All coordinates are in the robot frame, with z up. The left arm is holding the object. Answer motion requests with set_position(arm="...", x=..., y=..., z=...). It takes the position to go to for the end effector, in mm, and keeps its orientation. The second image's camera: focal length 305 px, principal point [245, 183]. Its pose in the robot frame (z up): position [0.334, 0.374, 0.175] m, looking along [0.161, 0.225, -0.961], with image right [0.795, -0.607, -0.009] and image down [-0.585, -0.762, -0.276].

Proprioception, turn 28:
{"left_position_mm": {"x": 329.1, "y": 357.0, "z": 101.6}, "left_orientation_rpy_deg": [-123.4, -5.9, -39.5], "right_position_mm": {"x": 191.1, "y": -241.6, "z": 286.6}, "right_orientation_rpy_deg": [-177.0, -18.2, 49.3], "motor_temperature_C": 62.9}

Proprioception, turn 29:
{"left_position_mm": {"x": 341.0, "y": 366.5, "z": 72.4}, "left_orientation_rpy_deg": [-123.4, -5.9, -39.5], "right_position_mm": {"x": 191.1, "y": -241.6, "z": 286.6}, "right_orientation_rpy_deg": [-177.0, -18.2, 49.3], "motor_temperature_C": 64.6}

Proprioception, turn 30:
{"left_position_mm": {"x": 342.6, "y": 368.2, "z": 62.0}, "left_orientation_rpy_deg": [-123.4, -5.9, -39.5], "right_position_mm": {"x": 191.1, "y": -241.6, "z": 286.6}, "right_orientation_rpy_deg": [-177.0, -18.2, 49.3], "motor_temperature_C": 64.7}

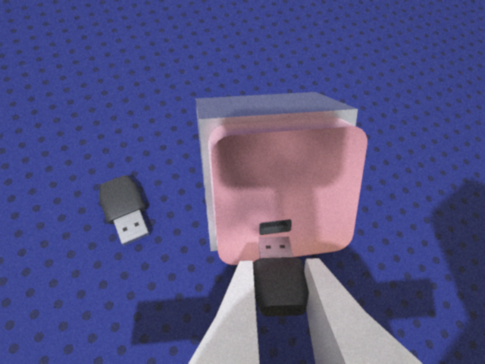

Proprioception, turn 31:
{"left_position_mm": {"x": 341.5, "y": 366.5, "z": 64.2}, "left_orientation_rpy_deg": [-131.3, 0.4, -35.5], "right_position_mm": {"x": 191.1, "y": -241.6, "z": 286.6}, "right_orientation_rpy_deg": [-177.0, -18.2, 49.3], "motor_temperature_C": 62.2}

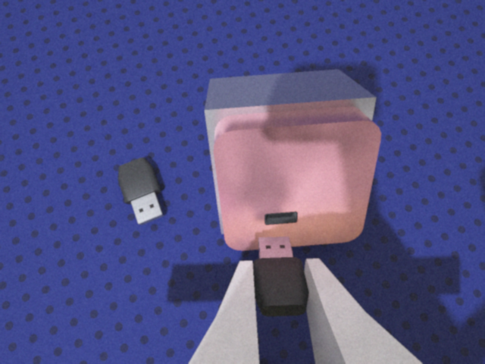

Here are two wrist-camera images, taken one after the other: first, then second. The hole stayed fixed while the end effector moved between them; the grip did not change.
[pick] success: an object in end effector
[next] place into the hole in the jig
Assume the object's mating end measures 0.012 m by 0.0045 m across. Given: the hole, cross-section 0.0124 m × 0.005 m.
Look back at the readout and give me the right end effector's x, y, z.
{"x": 191.1, "y": -241.6, "z": 286.6}
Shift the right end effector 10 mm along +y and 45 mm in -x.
set_position(arm="right", x=146.1, y=-231.6, z=286.6)
